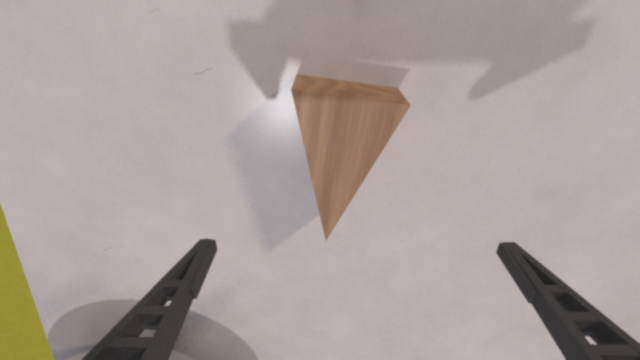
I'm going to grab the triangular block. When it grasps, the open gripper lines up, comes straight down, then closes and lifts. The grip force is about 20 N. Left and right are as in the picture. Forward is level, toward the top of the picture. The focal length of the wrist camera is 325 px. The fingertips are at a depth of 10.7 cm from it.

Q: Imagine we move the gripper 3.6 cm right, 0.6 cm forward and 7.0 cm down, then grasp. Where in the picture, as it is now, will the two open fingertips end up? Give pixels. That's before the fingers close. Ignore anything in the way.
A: (326, 142) and (509, 143)

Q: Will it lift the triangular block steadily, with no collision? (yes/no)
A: no
